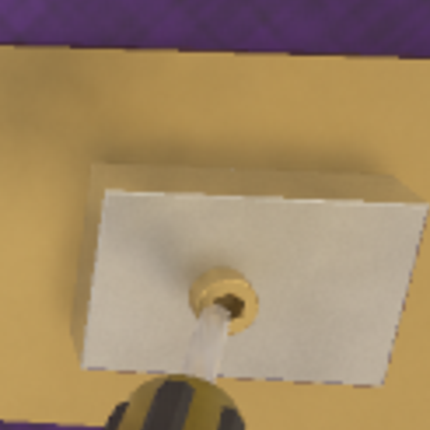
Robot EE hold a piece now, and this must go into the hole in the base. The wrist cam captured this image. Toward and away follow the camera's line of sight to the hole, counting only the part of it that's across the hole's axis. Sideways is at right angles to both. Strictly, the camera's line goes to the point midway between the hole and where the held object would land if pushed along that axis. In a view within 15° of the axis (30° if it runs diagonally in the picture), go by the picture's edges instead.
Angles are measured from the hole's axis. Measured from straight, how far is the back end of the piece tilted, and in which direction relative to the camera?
15.4°, toward the camera
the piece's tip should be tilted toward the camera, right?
yes
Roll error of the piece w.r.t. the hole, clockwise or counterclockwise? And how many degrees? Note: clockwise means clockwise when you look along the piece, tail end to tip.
Can't tell exactly from this view: somewhere between 25.0° clockwise and 5.0° counterclockwise. I'd look again from closer, or from another side.
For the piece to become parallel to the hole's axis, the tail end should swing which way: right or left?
right
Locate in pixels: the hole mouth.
(227, 308)
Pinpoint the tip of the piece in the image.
(215, 317)
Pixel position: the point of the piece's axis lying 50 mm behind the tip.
(195, 382)
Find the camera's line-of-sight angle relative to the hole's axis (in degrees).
26.2°
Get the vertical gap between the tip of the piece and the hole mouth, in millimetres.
1.1 mm
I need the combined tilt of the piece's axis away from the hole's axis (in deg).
18.5°
